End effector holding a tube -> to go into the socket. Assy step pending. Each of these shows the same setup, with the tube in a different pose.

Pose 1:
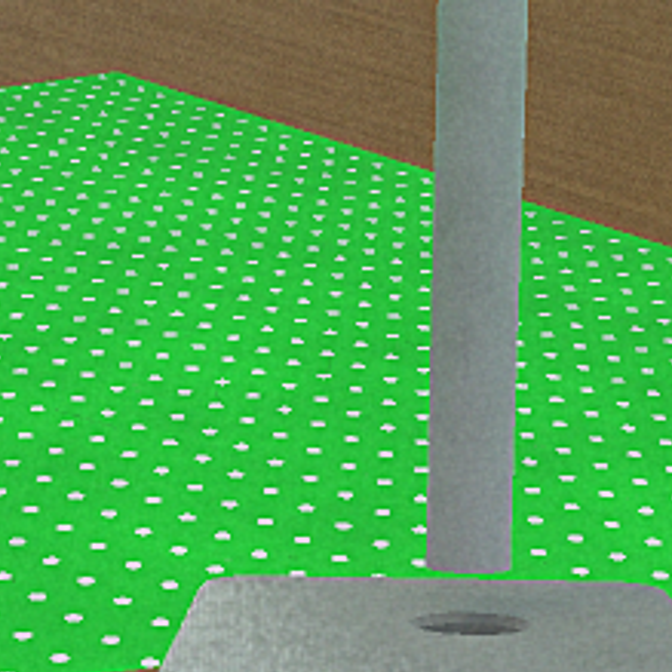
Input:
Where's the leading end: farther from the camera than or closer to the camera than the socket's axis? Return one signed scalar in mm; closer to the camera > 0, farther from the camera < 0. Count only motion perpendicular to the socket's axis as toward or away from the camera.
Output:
-5.1
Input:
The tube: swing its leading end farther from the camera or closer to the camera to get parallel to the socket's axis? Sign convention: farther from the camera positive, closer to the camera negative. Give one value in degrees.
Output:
0
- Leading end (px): (467, 567)
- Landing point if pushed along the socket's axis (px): (466, 610)

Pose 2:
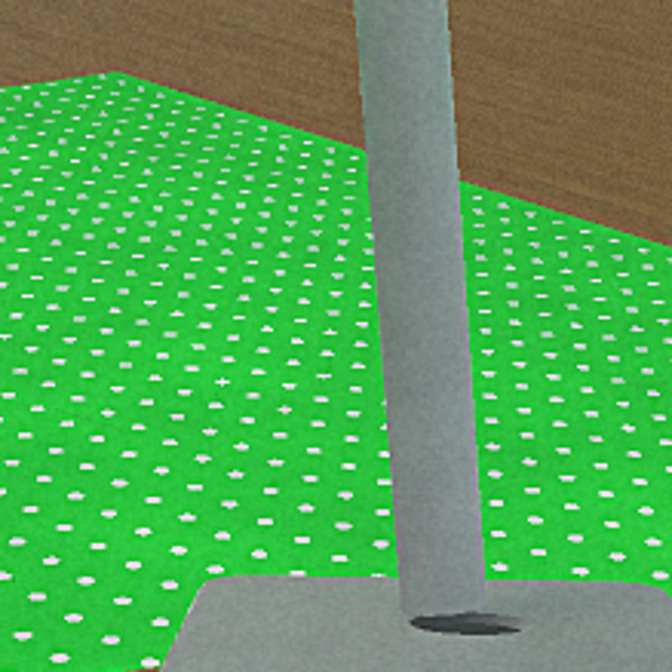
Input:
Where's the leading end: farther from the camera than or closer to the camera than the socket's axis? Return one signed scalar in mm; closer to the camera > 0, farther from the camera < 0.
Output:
-2.1
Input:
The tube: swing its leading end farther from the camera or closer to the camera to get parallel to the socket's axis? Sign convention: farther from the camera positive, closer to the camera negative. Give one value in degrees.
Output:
-1
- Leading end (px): (444, 607)
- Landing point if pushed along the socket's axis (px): (443, 617)

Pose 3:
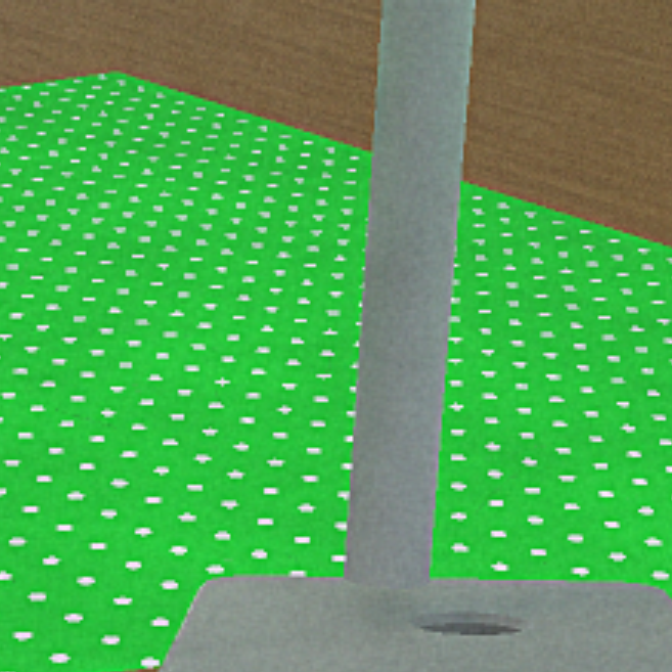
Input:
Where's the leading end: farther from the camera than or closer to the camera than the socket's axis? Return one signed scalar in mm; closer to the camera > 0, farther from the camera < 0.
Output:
-3.1
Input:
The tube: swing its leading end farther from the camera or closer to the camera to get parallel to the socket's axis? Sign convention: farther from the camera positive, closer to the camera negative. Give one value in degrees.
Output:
-2
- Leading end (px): (386, 579)
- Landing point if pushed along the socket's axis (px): (385, 613)

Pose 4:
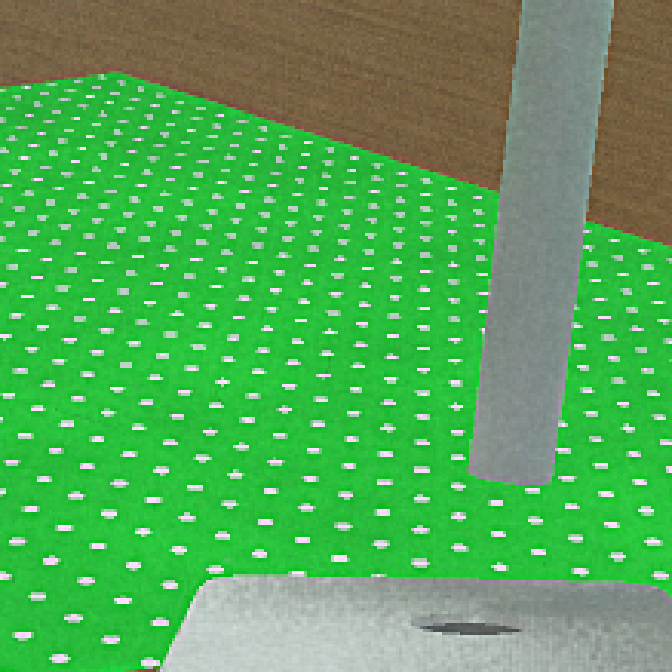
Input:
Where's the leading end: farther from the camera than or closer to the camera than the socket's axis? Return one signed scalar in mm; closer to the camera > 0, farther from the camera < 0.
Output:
-6.5
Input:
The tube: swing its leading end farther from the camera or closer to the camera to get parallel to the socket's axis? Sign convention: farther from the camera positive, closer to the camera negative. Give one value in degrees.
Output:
-4
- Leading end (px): (510, 475)
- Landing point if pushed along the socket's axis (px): (506, 608)

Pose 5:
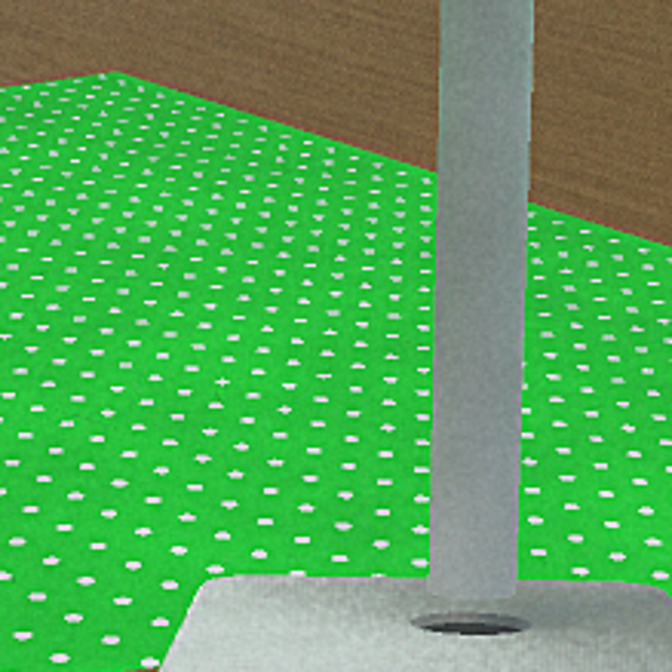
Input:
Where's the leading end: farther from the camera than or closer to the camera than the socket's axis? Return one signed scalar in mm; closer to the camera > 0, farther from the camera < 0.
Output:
0.0
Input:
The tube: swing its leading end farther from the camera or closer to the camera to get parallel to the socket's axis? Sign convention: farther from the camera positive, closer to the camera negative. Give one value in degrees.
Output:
0
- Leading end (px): (472, 592)
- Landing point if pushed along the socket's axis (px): (471, 623)

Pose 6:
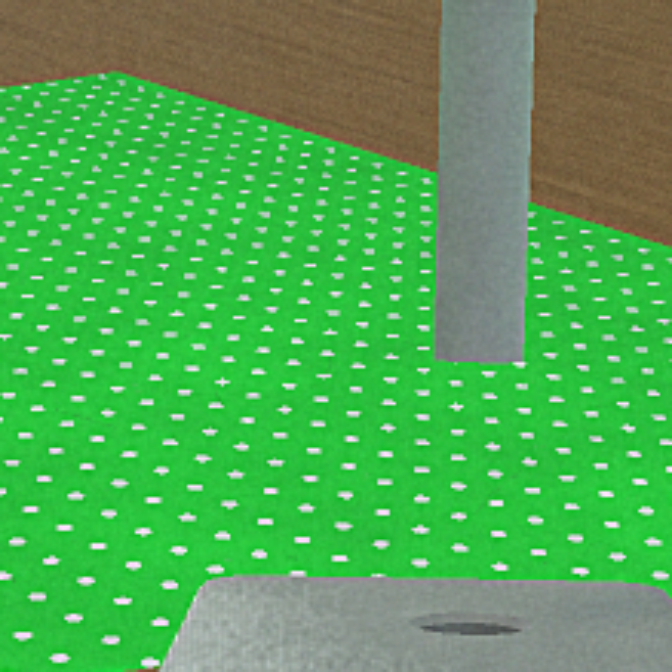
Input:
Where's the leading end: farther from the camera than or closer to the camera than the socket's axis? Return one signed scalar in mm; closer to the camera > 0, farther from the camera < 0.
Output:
0.0
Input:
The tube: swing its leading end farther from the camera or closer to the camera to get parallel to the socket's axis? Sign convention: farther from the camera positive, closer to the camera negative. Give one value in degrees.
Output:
0
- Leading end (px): (478, 360)
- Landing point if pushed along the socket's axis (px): (471, 623)
